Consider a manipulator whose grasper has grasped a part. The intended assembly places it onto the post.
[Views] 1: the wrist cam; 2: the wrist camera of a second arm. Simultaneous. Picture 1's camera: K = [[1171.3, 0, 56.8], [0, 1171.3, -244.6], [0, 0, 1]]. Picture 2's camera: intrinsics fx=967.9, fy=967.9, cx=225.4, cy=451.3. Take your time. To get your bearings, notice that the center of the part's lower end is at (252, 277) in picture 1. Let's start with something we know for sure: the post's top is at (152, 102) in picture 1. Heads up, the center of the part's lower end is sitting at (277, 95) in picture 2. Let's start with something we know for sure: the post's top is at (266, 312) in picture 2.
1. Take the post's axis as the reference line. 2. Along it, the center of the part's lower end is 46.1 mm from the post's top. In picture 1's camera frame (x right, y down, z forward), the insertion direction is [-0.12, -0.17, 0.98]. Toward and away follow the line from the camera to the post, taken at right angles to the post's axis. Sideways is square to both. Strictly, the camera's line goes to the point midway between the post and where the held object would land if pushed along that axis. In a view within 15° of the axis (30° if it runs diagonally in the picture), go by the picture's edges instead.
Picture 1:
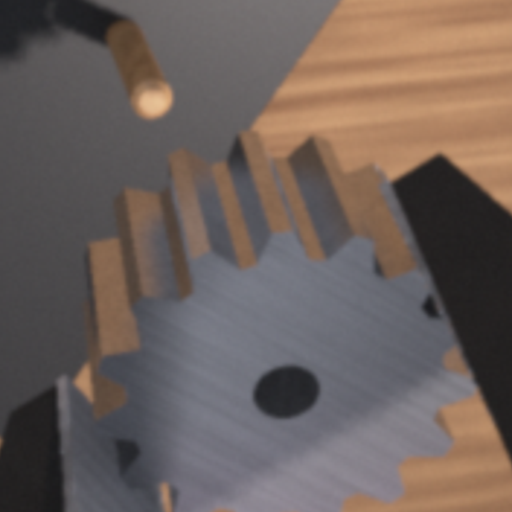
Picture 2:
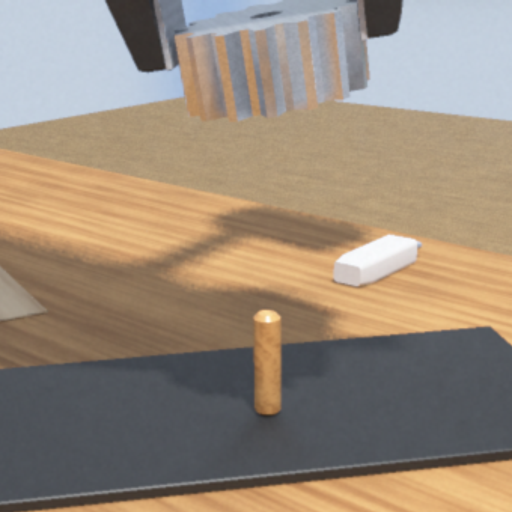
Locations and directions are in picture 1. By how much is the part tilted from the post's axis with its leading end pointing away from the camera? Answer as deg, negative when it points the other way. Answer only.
-6
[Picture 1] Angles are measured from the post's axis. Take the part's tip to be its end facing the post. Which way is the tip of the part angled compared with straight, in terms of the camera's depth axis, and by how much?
Toward the camera, 6°
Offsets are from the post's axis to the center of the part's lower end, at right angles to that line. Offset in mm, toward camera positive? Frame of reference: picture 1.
1.2 mm
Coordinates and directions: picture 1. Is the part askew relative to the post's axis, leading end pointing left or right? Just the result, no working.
Right
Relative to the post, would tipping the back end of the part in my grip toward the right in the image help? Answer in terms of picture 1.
Yes
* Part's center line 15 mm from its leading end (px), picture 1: (285, 390)
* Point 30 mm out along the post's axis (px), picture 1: (201, 213)
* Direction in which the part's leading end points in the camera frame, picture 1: [-0.05, -0.30, 0.95]
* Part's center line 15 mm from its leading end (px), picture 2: (266, 16)
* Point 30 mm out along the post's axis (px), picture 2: (265, 177)
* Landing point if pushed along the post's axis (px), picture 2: (278, 312)
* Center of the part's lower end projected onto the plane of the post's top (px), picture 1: (164, 88)
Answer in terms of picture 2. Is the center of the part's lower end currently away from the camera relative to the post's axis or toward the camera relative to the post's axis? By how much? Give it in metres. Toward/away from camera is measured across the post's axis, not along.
Away, 0.0002 m
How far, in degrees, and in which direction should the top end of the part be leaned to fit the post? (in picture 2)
8° to the right
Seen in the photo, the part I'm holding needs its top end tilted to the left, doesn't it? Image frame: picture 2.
No
